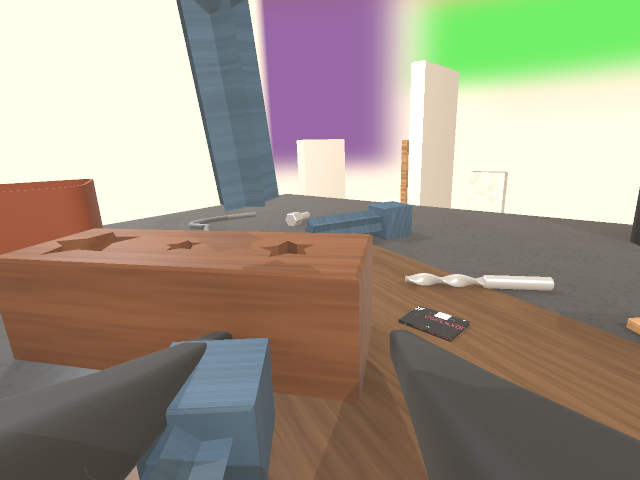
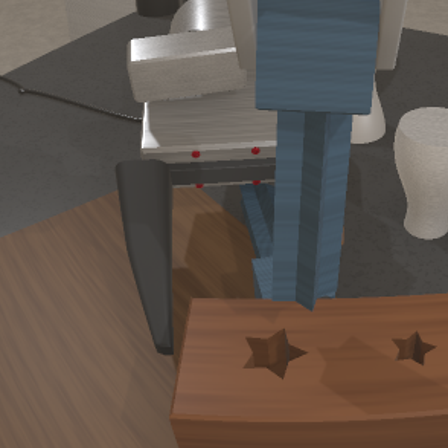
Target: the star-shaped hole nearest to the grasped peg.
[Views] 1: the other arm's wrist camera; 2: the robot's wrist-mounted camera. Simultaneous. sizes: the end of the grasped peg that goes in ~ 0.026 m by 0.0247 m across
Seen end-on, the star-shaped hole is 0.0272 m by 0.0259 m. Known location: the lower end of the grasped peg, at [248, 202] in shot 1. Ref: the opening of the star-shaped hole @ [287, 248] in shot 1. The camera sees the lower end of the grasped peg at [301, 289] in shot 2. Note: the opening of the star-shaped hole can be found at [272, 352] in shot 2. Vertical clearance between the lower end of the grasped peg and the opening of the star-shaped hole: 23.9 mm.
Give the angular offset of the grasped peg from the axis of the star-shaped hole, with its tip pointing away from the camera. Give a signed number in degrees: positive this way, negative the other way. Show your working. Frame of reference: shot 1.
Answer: If it were straight, the grasped peg would be seen about 81° from end-on
It's seen about 78° from end-on
Its upper end leans 81 - 78 = 3° toward the camera, so its tip points away from the camera
Answer: +3
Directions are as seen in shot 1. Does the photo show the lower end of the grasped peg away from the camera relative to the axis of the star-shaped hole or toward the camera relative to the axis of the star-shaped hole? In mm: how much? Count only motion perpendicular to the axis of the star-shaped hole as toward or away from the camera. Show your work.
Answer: Shot 1: tip at [248, 202], star-shaped hole at [287, 248]
Shot 2: tip at [301, 289], star-shaped hole at [272, 352]
Let g be the gap along the axis, d the offset away from shot 1's camera, and s the offset to the right in shot 1
s ≈ -15.8 mm
In shot 1 it looks 20.6 mm out along the axis: 0.96 g + 0.28 d + 0.01 s = 20.6
In shot 2 it looks 24.0 mm out along the axis: 0.63 g - 0.75 d - 0.22 s = 24.0
Solving: g = 23.8 mm, d = -7.4 mm
Answer: 7.4 mm toward
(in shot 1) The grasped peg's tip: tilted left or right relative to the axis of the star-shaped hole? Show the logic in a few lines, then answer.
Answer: Tip at [248, 202]
50 mm back along its center line: [224, 75]
If it were straight, that would be at [237, 76]
The difference has a component of 12.0 px left
At about 2.64 px/mm, that's 12.0 / 2.64 = 4.5 mm
Its upper end leans asin(4.5 / 50) = 5° that way, so its tip points right
Answer: Right
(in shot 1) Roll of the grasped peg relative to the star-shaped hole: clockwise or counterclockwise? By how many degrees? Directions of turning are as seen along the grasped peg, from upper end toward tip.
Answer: 1 degree clockwise
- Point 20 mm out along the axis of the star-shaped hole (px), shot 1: [285, 206]
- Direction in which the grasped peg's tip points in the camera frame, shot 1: [0.11, 0.93, 0.34]
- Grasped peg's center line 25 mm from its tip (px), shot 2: [304, 237]
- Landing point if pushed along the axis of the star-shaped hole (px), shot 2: [302, 329]
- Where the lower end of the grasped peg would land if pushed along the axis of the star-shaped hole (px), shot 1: [253, 255]
